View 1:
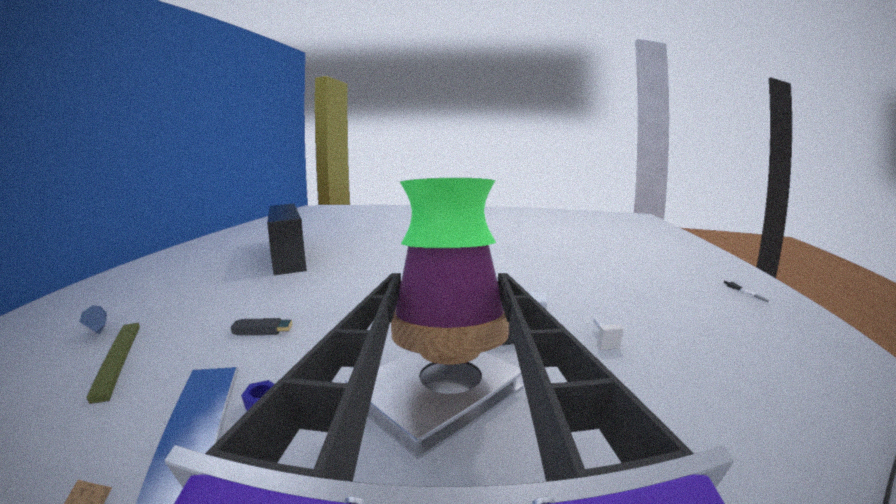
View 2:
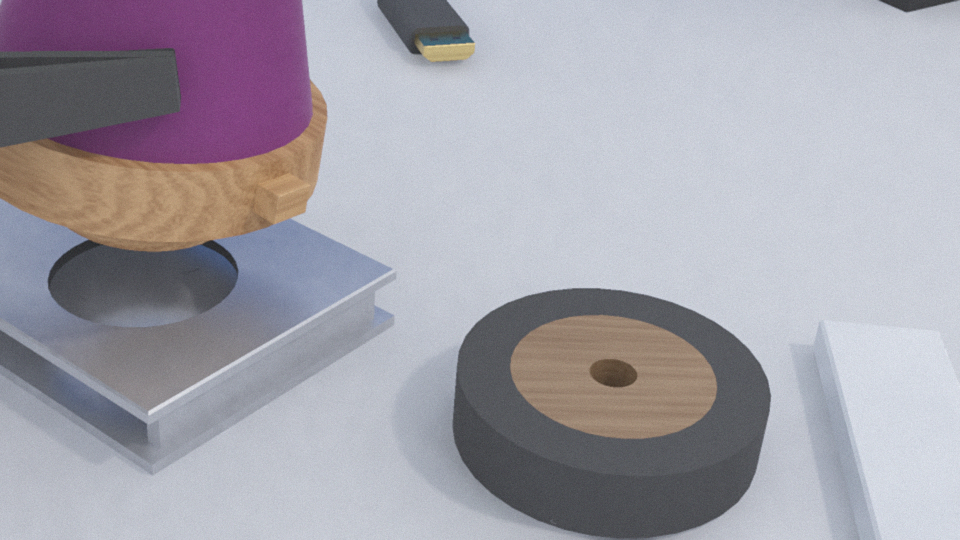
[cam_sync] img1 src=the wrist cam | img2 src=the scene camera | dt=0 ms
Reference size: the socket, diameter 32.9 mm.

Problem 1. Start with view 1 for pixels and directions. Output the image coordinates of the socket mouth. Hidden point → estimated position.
[450, 375]
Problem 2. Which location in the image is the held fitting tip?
[450, 352]
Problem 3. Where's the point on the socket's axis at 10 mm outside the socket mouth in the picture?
[450, 358]
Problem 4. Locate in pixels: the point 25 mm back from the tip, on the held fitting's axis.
[449, 304]
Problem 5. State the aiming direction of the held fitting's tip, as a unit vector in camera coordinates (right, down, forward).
[0.01, 0.99, 0.13]
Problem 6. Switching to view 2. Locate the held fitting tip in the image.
[141, 205]
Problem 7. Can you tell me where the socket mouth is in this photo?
[144, 274]
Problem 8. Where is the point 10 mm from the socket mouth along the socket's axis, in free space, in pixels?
[140, 225]
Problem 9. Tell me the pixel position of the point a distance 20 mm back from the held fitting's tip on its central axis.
[150, 100]
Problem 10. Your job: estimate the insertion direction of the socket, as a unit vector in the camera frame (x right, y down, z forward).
[-0.07, 0.85, 0.53]
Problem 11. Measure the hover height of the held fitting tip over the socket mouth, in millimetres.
13.9
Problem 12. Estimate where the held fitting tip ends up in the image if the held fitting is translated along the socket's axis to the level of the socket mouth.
[146, 273]
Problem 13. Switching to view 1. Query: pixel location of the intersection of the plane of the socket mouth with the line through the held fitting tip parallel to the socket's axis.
[450, 374]
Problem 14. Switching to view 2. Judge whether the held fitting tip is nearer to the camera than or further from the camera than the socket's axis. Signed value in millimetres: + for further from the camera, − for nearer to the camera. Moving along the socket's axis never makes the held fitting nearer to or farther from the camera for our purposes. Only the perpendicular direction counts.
0.2
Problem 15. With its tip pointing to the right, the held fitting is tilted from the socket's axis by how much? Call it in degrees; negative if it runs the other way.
-7.7
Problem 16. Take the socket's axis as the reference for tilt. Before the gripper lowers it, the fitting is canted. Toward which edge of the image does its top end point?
Right
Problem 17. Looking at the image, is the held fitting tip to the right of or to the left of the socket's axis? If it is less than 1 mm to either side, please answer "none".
none
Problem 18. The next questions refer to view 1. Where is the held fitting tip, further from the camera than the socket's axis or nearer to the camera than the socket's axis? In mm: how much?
0.3 mm further
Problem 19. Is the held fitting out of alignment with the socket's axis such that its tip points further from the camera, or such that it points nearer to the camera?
nearer
